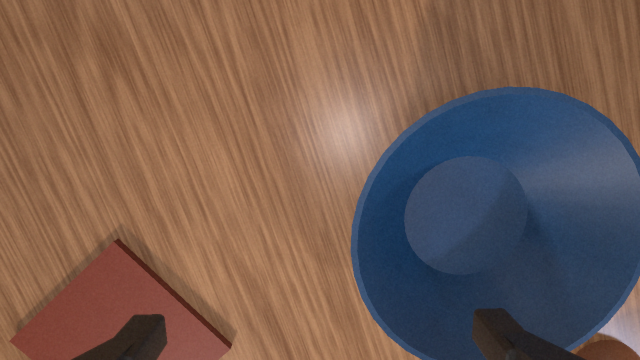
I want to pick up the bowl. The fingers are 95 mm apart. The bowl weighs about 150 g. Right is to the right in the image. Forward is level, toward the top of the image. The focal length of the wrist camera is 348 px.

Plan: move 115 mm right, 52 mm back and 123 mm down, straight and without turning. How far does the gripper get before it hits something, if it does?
About 108 mm

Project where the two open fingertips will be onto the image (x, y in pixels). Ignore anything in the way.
[416, 287] and [553, 285]

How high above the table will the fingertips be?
-1 mm
